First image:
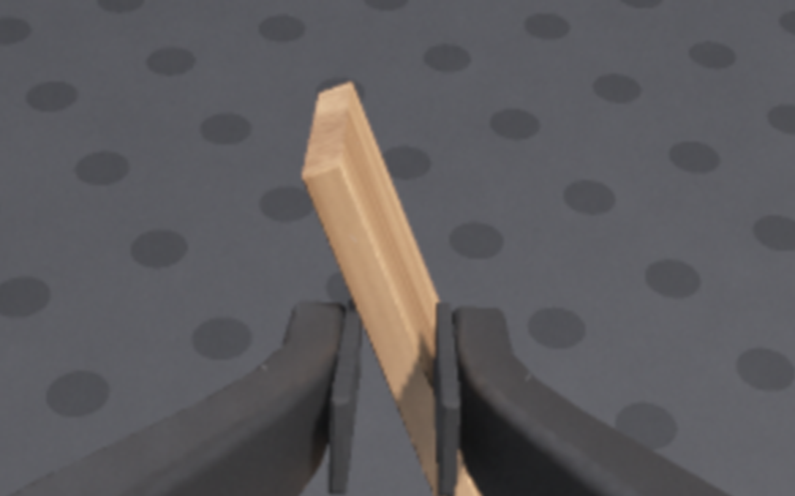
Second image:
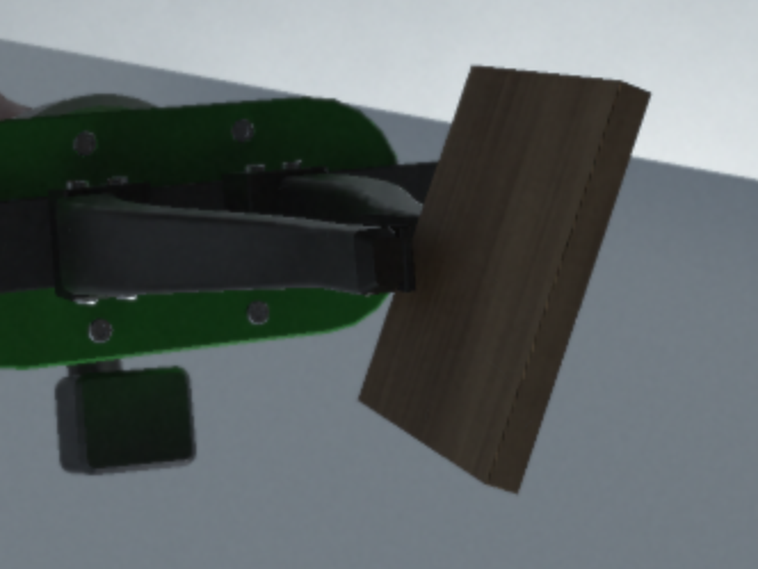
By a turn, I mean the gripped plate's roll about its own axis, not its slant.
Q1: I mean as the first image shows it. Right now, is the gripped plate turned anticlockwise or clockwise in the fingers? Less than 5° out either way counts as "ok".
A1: Anticlockwise

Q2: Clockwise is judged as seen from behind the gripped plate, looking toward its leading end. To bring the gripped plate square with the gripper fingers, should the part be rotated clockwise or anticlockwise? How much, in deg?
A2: Clockwise, 23°

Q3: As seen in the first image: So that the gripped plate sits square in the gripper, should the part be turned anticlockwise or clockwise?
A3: Clockwise
